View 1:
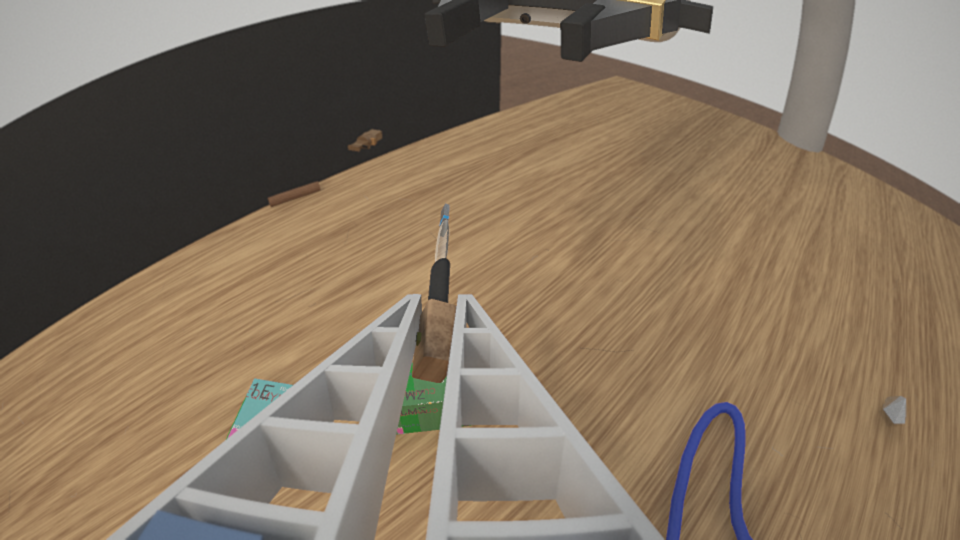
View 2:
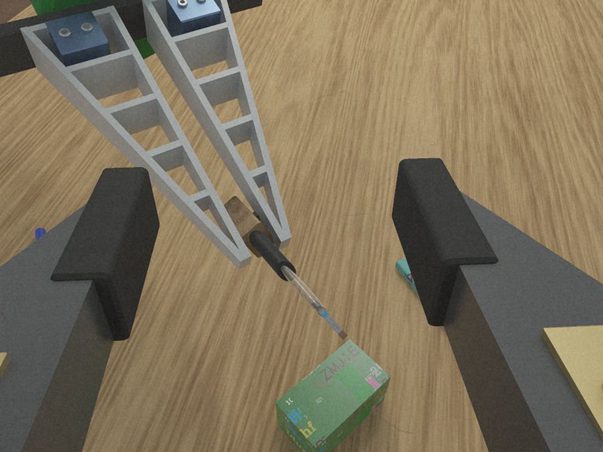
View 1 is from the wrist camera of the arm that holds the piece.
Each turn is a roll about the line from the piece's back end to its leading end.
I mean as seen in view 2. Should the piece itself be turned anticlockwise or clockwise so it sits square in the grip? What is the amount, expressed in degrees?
23 degrees clockwise
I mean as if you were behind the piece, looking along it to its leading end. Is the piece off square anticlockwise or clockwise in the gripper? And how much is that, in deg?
23 degrees clockwise
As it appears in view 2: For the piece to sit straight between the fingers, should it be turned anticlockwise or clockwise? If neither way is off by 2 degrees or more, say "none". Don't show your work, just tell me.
clockwise
